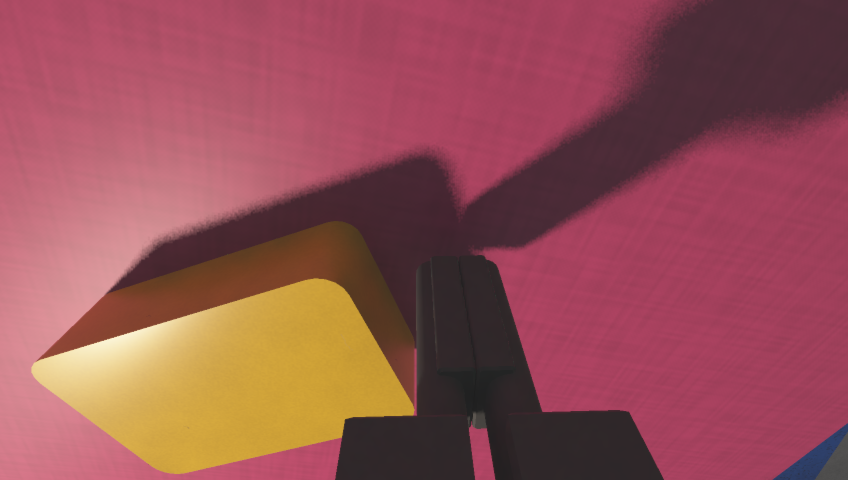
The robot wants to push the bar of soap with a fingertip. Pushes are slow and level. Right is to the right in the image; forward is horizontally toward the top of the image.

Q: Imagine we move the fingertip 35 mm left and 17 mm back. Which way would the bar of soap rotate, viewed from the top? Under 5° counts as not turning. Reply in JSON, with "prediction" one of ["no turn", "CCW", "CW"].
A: {"prediction": "no turn"}

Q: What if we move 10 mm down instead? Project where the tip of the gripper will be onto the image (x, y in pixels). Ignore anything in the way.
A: (453, 263)

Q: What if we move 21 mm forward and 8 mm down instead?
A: (457, 203)

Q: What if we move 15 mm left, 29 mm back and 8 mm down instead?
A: (404, 337)

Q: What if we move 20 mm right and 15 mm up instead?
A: (543, 320)

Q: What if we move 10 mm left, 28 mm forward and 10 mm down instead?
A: (417, 174)
